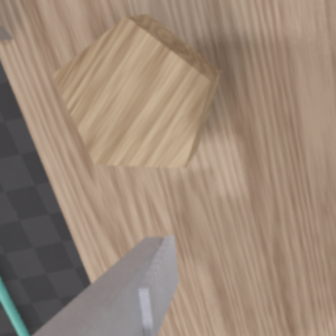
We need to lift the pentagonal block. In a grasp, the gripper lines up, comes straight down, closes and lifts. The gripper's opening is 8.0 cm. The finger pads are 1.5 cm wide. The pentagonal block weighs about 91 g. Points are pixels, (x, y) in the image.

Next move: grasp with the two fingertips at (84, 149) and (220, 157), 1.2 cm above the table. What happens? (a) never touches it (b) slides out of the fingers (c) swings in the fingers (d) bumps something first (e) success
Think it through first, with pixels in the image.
Way in: clear.
The fingers overlap it by 2.5 cm from their tips.
Width at the pads: 5.2 cm
Once gripped, the pads press on it about 20° from head-on.
Weight: about 91 g
Center of mass: (144, 97), 3.3 cm horizontally from the middle of where it's gripped
The pads can hold that.
Answer: e
